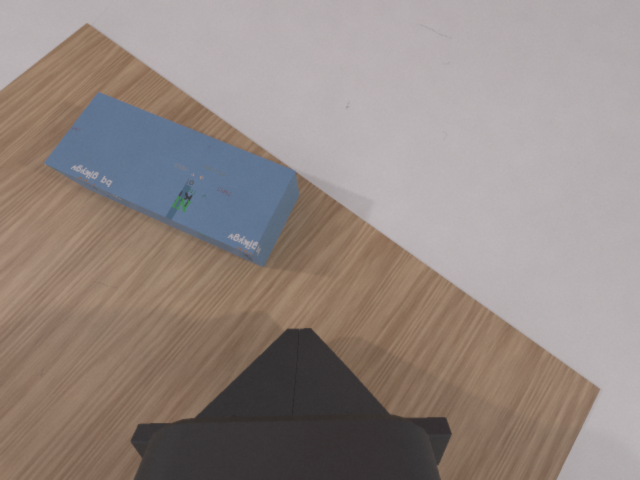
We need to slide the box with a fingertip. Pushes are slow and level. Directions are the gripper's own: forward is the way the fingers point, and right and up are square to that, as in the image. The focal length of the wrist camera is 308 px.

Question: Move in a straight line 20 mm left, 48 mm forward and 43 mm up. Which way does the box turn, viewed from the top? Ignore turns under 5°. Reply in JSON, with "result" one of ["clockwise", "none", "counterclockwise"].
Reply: {"result": "counterclockwise"}
